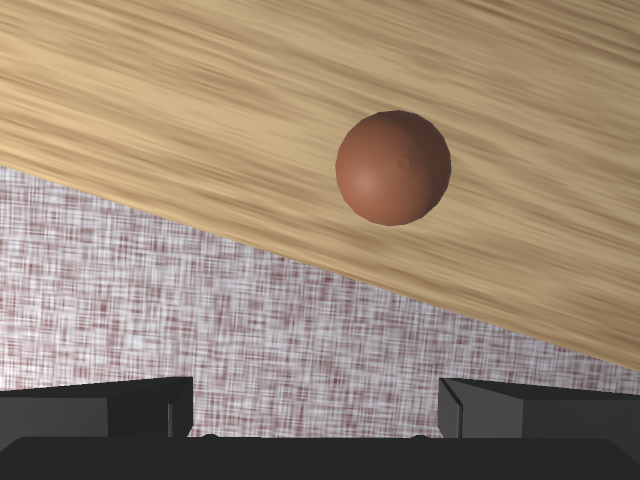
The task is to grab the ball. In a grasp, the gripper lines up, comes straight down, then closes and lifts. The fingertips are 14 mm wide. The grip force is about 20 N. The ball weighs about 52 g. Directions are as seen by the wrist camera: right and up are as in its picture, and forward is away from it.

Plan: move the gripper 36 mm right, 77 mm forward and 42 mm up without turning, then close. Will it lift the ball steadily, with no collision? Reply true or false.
false

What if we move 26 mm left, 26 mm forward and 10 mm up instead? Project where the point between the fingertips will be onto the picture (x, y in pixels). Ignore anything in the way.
(241, 342)

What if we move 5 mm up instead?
(315, 384)

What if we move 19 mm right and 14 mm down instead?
(381, 451)

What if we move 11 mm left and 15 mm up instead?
(276, 349)
